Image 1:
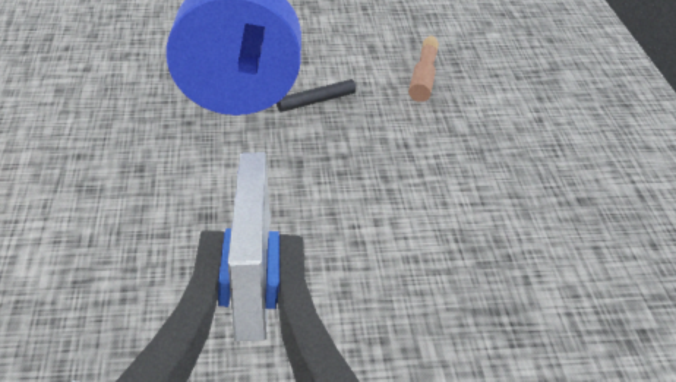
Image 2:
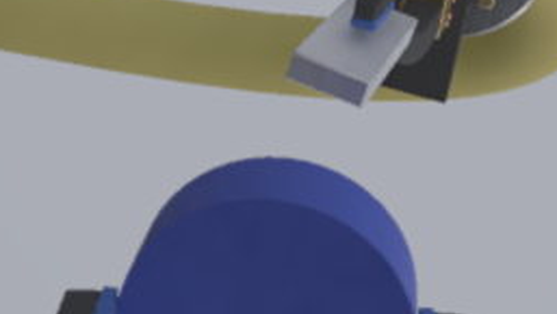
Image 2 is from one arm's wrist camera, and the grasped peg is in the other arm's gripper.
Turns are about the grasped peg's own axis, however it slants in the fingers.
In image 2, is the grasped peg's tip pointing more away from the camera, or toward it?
toward

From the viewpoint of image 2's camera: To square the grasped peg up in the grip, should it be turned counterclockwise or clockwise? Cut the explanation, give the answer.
counterclockwise

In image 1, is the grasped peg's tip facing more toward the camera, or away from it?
away

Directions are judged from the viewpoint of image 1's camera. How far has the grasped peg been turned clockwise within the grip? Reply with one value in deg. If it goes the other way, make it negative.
-6.8
